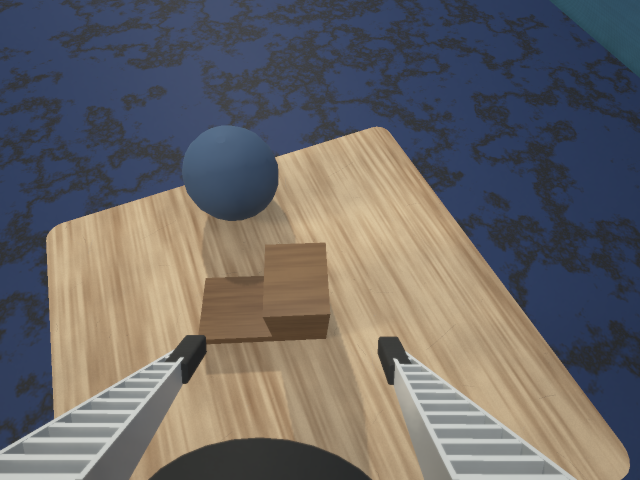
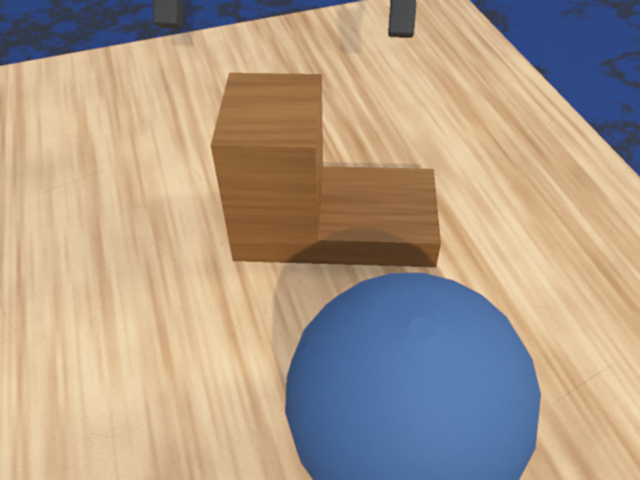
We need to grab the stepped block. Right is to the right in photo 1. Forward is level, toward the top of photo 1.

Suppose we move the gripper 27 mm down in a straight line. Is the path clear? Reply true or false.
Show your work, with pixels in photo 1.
Path of the gripper's tip: [292, 344] to [295, 354]
Height above the table: 70 mm to 42 mm
Nothing is in the way.
Answer: true
